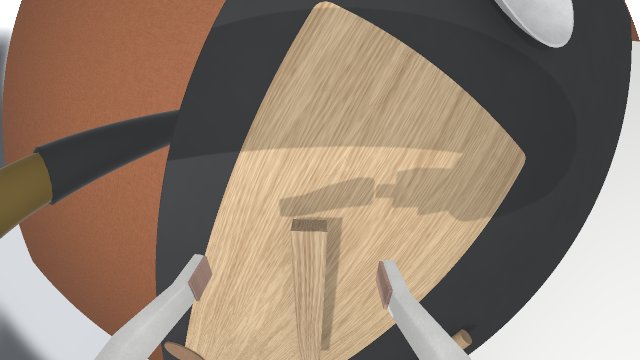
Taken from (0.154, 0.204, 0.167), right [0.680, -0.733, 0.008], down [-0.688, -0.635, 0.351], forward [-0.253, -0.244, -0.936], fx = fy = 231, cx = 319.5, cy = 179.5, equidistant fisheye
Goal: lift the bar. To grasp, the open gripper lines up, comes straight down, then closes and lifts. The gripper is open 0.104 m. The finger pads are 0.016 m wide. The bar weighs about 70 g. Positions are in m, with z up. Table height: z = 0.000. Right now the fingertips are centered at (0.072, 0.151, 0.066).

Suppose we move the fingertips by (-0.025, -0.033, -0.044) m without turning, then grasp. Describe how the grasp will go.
The fingers miss it, and close on air.

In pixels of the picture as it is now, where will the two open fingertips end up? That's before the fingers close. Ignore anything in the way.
(247, 268) and (367, 270)

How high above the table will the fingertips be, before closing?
0.022 m

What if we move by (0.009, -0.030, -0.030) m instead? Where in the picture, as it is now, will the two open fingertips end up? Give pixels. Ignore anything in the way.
(262, 255) and (400, 254)
